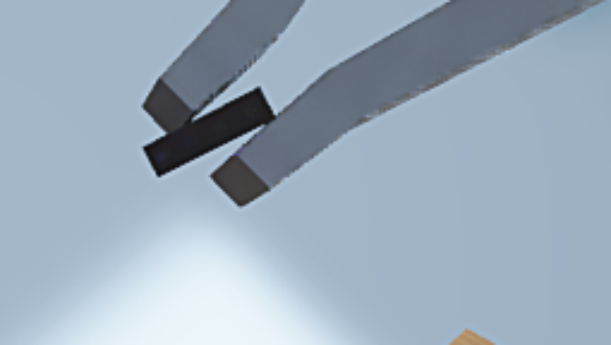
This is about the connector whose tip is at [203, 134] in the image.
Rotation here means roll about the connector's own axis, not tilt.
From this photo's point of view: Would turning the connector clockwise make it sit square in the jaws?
no
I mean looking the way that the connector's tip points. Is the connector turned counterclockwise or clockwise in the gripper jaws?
counterclockwise
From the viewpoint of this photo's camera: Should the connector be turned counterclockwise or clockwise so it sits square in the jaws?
counterclockwise
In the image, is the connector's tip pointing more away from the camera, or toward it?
toward
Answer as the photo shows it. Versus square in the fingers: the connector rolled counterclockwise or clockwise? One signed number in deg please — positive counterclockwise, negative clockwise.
-16.5
